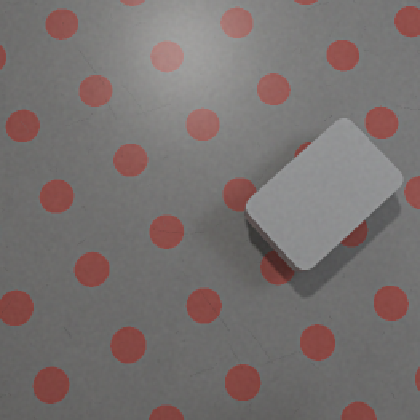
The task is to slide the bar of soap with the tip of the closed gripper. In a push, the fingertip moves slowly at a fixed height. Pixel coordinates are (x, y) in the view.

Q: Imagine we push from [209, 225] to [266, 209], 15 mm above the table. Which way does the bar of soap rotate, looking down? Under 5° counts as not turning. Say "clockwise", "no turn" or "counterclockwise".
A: no turn
